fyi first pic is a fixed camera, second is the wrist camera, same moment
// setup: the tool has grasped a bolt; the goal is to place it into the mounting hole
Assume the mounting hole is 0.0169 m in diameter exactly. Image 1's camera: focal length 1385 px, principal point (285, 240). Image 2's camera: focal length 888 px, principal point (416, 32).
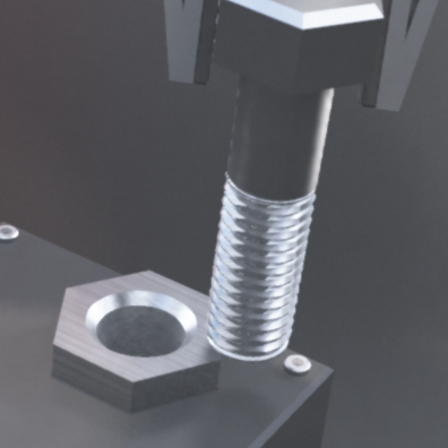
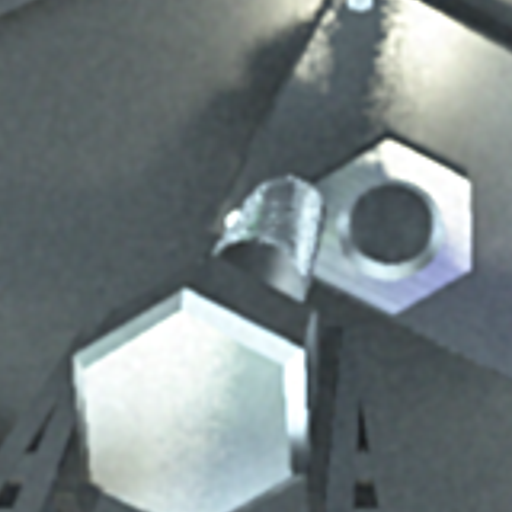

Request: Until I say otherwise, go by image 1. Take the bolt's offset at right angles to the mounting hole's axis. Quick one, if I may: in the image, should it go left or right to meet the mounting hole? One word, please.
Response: left

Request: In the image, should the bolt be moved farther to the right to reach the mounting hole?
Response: No

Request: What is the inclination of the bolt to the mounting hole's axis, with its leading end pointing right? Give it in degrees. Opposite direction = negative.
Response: -1

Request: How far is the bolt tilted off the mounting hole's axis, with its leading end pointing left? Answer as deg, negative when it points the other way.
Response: 1

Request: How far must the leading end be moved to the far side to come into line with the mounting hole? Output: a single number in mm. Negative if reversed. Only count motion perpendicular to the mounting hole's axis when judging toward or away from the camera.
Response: 4.0

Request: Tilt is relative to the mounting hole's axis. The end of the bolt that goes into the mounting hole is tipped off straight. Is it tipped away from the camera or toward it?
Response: away

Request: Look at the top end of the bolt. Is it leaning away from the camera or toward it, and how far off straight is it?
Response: Toward the camera, 3 degrees
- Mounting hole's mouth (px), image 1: (141, 323)
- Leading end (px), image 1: (247, 336)
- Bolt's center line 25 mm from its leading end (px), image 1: (264, 227)
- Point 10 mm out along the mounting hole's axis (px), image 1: (144, 279)
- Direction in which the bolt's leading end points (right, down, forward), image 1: [-0.14, 0.80, 0.58]
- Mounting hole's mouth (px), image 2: (390, 228)
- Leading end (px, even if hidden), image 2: (286, 215)
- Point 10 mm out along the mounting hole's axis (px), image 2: (390, 249)
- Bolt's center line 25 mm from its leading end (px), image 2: (263, 263)
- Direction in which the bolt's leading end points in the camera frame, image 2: [0.00, -0.10, 0.99]
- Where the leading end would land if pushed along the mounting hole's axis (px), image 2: (287, 211)
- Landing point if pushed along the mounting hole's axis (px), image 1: (245, 346)

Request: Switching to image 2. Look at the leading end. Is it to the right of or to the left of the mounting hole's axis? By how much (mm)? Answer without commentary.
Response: 20.2 mm left
